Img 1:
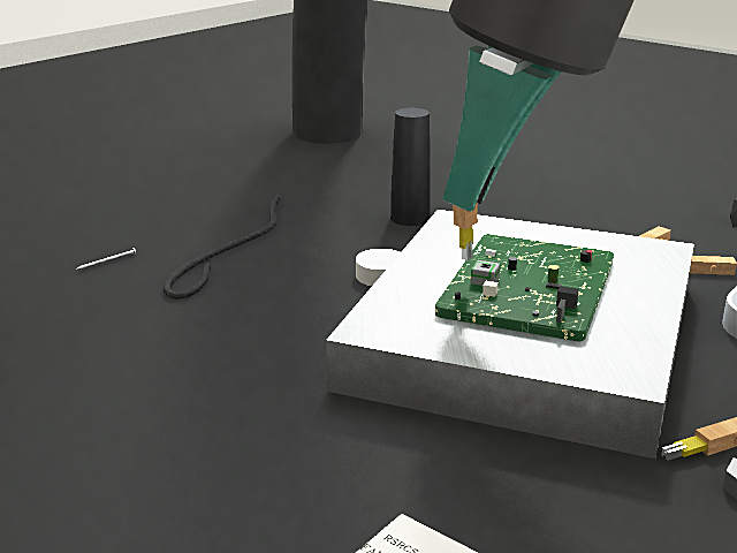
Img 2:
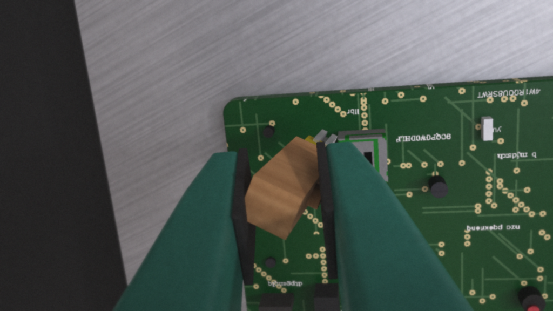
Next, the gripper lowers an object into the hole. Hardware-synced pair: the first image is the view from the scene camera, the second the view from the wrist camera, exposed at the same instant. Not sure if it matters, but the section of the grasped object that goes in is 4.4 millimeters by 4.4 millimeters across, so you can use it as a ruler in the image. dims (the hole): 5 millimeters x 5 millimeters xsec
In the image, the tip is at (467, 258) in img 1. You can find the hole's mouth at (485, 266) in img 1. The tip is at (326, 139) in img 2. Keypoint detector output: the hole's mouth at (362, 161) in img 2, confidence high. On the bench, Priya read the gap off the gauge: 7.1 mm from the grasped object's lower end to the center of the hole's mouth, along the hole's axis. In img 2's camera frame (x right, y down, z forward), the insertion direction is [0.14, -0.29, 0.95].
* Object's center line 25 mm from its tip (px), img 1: (465, 218)
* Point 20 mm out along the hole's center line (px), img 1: (487, 232)
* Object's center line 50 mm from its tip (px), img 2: (273, 202)
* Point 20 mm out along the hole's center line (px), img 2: (363, 185)
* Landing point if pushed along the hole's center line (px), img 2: (328, 133)
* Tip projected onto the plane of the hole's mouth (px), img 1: (466, 270)

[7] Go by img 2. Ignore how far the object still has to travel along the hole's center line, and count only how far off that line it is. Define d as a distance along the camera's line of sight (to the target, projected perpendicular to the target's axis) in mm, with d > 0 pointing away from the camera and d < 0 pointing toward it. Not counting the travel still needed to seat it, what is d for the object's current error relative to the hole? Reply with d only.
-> -7

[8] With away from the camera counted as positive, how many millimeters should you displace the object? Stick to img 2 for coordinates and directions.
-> 7 mm

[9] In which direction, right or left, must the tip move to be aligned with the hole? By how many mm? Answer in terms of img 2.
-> Right, 10 mm

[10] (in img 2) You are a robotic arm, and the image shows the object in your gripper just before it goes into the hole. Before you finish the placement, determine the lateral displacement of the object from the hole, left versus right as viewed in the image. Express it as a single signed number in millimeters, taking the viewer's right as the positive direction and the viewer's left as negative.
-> -10 mm

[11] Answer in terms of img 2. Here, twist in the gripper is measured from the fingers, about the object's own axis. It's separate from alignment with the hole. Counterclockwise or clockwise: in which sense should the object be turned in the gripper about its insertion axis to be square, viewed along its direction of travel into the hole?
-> Counterclockwise

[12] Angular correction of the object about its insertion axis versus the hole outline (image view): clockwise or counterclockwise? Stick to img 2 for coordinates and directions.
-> counterclockwise

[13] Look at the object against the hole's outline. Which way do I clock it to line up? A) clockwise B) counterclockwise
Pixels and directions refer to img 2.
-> B

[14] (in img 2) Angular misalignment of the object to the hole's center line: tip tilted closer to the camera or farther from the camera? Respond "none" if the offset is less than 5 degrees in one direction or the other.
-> none

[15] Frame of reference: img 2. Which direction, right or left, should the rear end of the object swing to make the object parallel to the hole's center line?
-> Right

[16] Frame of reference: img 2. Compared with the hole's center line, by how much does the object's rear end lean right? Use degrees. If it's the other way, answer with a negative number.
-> -8
